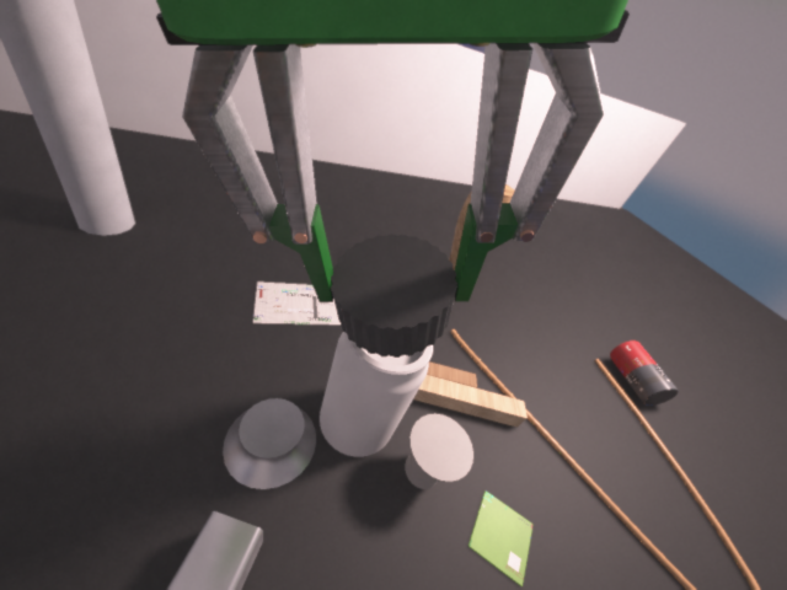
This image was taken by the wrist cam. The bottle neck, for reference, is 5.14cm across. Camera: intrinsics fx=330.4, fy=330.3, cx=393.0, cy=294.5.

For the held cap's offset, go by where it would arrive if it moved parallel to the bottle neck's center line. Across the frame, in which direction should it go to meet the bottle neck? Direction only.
right

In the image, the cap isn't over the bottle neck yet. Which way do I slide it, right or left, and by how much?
Right, 4.0 mm

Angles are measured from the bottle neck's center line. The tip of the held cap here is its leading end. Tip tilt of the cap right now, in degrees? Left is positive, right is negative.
-12°

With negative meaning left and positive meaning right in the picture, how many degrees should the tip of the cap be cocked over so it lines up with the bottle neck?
-12°

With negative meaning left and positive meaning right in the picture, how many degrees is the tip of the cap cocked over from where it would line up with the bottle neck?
12°

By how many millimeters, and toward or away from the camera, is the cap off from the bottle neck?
3.9 mm toward the camera.

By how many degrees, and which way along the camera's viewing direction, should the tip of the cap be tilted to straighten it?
14° toward the camera

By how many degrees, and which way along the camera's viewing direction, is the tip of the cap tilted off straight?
14° away from the camera

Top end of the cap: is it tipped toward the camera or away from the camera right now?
toward
